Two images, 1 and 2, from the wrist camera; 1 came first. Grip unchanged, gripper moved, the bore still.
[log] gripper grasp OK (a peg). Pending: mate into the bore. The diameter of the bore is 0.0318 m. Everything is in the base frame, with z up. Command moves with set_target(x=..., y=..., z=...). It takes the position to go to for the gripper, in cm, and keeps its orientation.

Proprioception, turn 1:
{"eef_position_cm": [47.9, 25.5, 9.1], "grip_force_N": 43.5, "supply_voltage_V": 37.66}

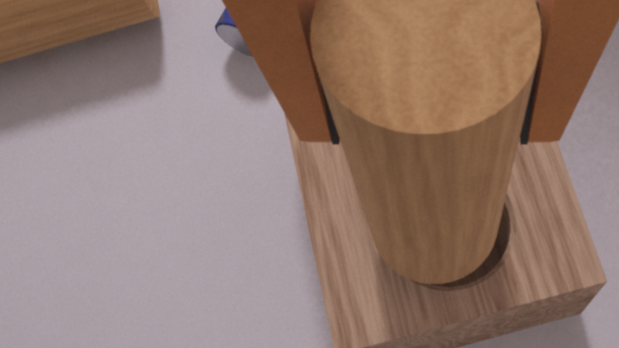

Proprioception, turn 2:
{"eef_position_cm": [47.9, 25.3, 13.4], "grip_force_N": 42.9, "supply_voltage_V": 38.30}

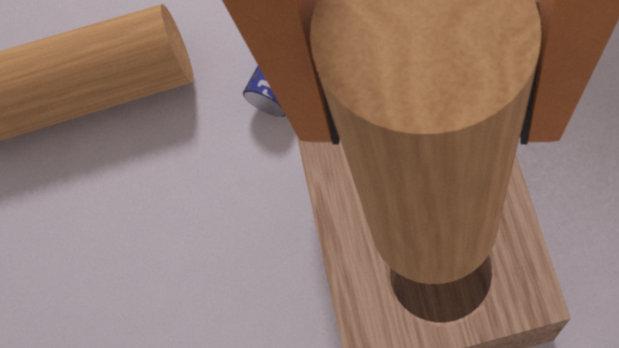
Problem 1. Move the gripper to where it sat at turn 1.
set_target(x=47.9, y=25.5, z=9.1)
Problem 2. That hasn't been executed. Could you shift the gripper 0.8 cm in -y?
set_target(x=47.9, y=24.5, z=13.4)
